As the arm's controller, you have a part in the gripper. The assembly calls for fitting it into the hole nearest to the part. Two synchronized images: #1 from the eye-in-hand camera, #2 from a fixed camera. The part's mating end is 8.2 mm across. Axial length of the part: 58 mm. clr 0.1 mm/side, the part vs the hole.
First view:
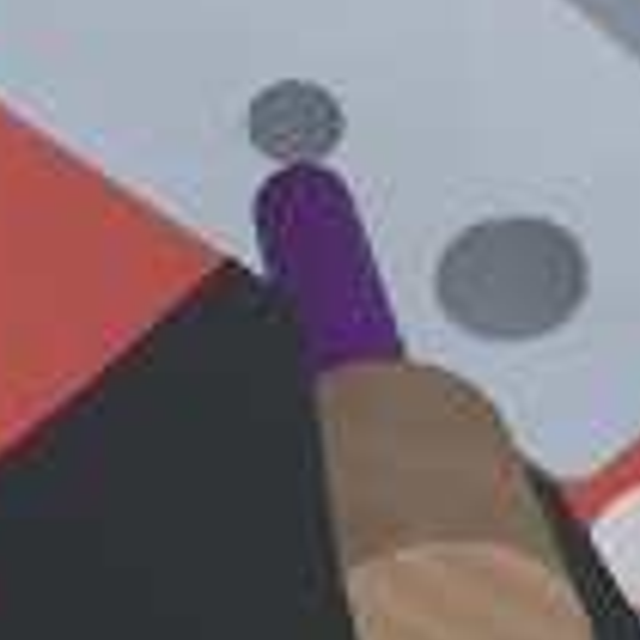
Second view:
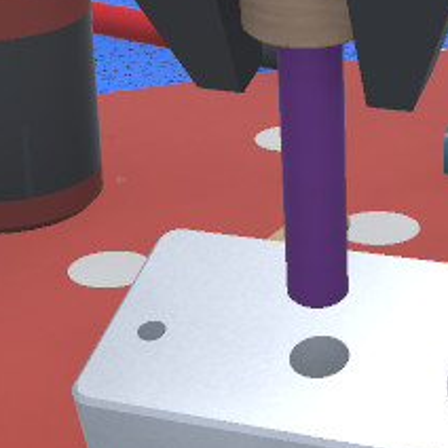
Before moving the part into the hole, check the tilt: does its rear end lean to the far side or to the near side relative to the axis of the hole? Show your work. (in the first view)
If it were straight, the part would be seen about 32° from end-on
It's seen about 25° from end-on
Its rear end leans 32 - 25 = 7° to the near side, so its tip points to the far side
Answer: near side

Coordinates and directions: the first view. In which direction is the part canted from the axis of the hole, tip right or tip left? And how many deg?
left, 8°

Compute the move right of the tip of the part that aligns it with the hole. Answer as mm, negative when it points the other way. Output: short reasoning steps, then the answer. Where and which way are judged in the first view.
Tip at (302, 206), hole at (295, 124)
Gap along the axis ≈ 12.0 mm
Pushed straight in, it lands at (305, 133)
Its miss has a component of 10.9 px right
Scale that way ≈ 11.64 px/mm
Offset = 10.9 / 11.64 = 0.9 mm
Answer: -0.9
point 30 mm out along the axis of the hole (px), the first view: (284, 327)
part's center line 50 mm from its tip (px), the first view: (408, 581)
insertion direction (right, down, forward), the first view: [-0.02, -0.58, 0.81]
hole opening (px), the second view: (319, 356)
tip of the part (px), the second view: (317, 294)
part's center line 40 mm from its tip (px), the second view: (308, 17)
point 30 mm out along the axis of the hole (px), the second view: (292, 187)
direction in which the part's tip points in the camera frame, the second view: [0.06, 0.87, 0.49]
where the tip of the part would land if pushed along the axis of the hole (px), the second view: (327, 358)
